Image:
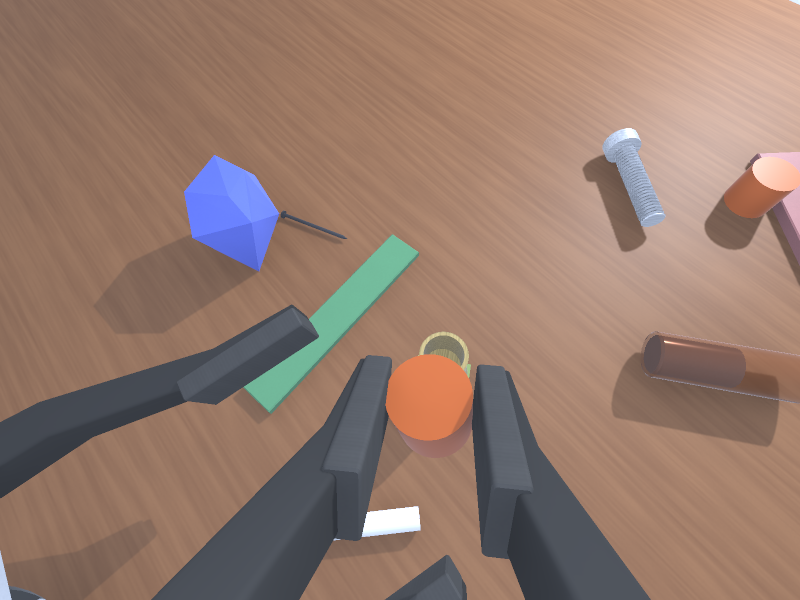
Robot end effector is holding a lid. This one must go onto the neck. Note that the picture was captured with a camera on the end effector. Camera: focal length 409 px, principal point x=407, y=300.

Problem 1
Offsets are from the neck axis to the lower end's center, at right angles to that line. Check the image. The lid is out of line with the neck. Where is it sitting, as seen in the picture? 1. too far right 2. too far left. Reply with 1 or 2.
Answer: 2

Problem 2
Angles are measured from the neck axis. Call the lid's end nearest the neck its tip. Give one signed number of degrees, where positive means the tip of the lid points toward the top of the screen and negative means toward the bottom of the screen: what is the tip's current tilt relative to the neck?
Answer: -6.5

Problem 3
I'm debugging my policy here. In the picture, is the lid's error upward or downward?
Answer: Downward

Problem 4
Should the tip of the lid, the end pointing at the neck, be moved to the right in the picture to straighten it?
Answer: No

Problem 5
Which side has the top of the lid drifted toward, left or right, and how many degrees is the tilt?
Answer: Left, 5.5°

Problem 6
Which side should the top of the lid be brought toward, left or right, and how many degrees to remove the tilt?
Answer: Right, 5.5°
